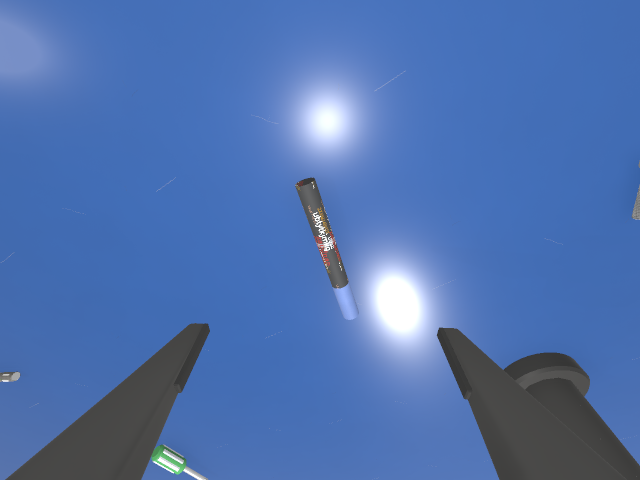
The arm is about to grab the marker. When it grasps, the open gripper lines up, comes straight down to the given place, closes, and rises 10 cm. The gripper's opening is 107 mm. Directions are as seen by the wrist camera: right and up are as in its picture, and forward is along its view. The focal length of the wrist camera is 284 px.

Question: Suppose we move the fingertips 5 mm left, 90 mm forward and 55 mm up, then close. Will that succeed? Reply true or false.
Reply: false

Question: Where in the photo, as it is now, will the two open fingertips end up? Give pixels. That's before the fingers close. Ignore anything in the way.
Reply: (247, 221) and (383, 223)

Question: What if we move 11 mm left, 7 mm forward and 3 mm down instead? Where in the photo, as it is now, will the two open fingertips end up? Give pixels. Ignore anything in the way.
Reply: (192, 328) and (408, 332)

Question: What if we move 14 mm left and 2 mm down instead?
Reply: (178, 330) and (406, 334)

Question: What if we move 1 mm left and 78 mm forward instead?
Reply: (248, 294) and (392, 297)

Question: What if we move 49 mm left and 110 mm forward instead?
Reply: (202, 287) and (326, 289)
